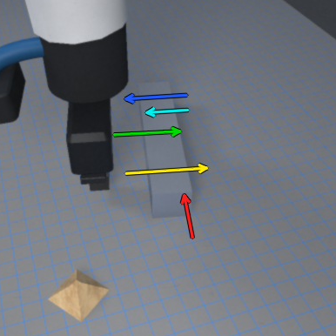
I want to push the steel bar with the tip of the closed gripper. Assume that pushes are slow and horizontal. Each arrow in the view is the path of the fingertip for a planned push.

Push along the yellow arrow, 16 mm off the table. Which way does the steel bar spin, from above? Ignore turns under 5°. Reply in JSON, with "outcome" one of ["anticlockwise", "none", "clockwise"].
{"outcome": "anticlockwise"}
